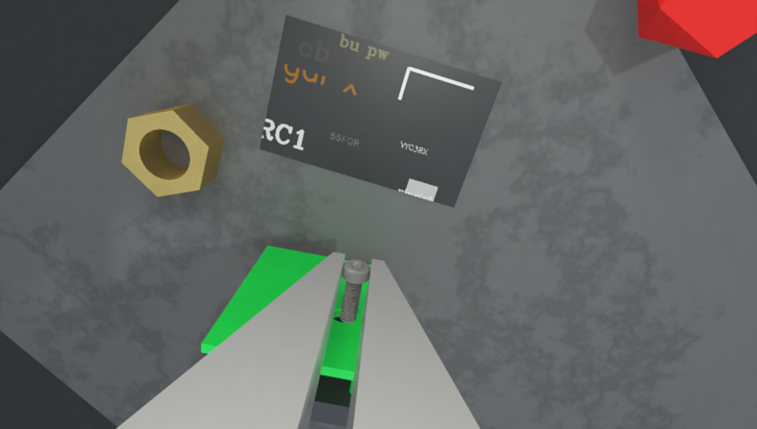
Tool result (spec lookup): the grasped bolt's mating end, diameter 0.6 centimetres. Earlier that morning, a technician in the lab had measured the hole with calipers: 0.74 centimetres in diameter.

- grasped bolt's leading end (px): (347, 318)
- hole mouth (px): (342, 315)
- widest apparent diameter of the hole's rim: 21 px
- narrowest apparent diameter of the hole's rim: 12 px
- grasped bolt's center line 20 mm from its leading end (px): (356, 269)
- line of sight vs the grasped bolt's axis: 55°
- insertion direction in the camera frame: [-0.17, 0.91, 0.37]
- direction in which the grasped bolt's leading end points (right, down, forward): [-0.17, 0.91, 0.37]
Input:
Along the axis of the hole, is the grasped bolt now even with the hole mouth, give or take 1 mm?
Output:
yes
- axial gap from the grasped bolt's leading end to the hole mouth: 0.2 mm
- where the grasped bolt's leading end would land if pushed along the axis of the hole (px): (347, 318)
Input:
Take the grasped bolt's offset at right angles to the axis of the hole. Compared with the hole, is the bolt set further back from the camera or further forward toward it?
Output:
Further forward
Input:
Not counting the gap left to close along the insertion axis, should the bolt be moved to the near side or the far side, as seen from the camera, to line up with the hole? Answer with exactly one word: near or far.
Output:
far
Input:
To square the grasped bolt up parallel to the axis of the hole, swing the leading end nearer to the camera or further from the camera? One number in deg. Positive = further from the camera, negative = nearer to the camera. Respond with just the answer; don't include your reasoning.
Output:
0
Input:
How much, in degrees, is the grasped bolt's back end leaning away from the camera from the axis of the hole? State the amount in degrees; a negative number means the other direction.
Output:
0
